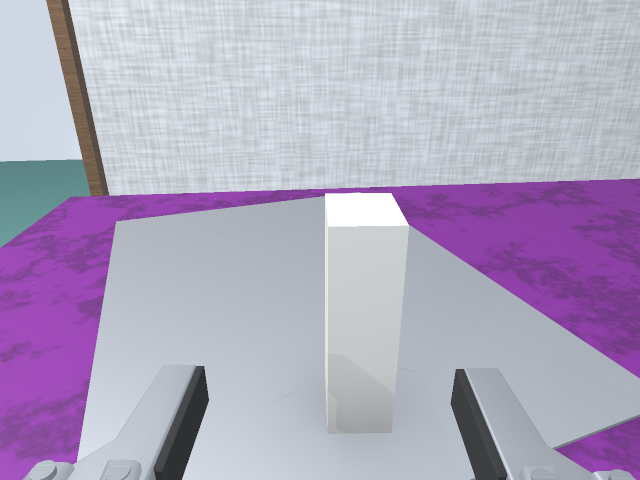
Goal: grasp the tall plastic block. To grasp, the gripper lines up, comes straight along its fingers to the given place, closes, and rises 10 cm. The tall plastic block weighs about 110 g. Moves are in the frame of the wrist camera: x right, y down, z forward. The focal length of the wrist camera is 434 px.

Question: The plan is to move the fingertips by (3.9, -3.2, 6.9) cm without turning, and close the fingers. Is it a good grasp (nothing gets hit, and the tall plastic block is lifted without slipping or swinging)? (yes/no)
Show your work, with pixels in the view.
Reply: Open fingertips: (338, 257) and (495, 258)
Their height above the table: 7.9 cm
Way in: a finger hits the tall plastic block at (328, 296).
Answer: no

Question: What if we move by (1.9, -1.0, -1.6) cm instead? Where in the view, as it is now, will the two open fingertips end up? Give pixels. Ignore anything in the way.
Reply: (270, 362) and (555, 365)

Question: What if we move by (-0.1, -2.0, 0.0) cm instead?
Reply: (202, 311) and (447, 313)

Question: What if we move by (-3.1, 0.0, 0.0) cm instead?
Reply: (97, 382) and (341, 385)

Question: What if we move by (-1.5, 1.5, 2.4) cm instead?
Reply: (181, 404) and (385, 407)
